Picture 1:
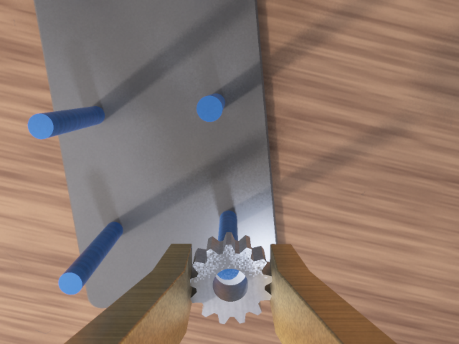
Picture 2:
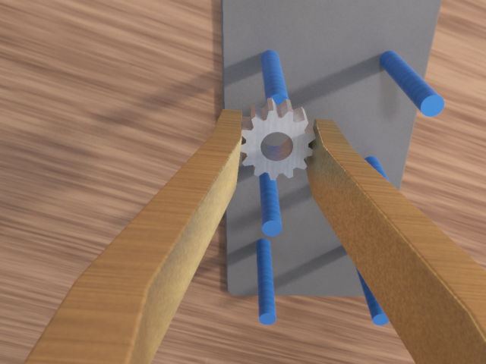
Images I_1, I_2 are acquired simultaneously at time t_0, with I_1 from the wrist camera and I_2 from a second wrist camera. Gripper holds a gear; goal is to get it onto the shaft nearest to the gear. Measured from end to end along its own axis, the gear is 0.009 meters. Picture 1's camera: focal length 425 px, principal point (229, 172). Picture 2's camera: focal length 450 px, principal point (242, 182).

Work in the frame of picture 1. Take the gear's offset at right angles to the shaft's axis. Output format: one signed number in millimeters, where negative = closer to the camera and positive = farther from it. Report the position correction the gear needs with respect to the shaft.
4
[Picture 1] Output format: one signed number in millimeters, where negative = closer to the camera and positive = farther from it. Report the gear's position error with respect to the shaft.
-4
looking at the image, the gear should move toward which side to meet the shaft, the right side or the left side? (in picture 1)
the left side
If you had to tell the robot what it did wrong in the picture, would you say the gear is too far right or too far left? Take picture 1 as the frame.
I'd say it's too far right.
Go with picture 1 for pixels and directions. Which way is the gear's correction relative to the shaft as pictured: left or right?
Left
